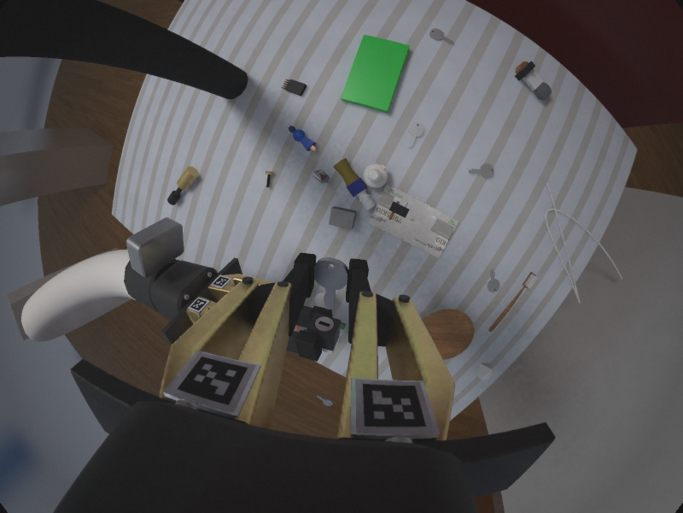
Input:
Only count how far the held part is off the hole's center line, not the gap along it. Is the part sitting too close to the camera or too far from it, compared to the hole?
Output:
Too close

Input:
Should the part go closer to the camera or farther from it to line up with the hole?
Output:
Farther

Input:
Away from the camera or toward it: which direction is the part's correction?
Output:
Away from the camera.

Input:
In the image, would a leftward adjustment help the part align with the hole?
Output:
Yes

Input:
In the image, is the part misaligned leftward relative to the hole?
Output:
No
